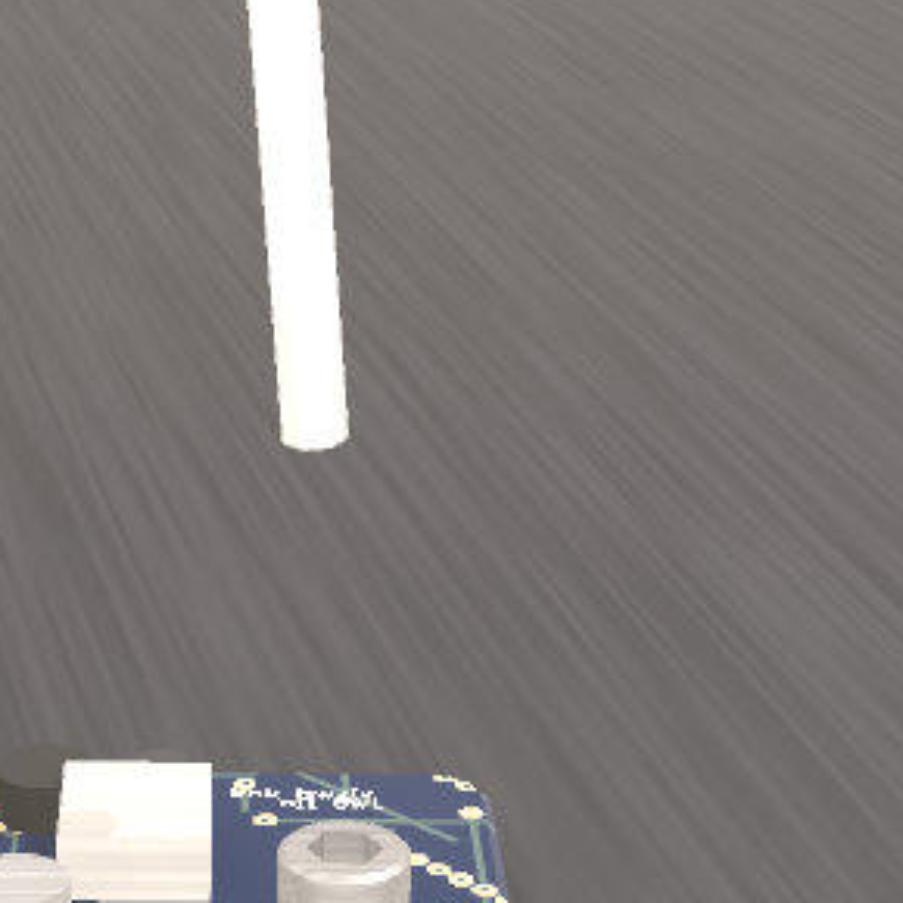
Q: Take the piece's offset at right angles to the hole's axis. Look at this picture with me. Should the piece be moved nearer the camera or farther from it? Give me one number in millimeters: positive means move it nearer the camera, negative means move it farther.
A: +8.0 mm
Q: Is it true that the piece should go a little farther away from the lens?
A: No
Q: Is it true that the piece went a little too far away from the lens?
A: Yes
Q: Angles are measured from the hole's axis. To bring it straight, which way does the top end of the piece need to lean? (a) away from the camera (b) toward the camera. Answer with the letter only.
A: b
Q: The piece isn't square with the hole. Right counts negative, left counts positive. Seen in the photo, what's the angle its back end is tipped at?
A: 6°
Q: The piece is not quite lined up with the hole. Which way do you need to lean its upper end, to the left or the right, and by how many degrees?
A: To the right, 6°
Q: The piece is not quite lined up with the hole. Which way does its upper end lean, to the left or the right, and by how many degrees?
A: To the left, 6°
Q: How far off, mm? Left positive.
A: 2.4 mm
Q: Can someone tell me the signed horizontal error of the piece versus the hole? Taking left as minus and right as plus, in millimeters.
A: -2.4 mm
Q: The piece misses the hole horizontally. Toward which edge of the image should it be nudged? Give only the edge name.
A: right
